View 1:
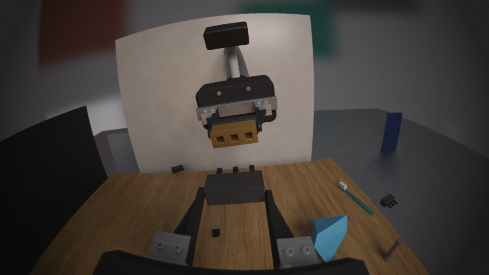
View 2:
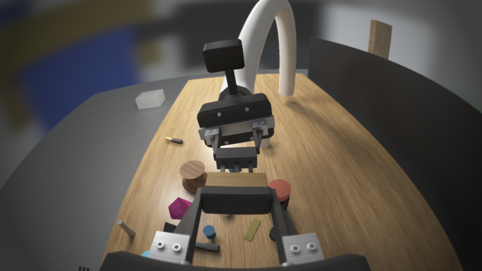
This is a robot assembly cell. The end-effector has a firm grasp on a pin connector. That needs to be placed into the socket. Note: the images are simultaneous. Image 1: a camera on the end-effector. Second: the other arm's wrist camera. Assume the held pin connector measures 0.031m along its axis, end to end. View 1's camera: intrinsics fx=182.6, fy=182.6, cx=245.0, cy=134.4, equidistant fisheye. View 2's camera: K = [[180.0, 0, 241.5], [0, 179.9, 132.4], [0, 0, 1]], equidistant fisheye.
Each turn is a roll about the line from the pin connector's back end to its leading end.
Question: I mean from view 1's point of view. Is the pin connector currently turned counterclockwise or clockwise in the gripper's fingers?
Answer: Counterclockwise
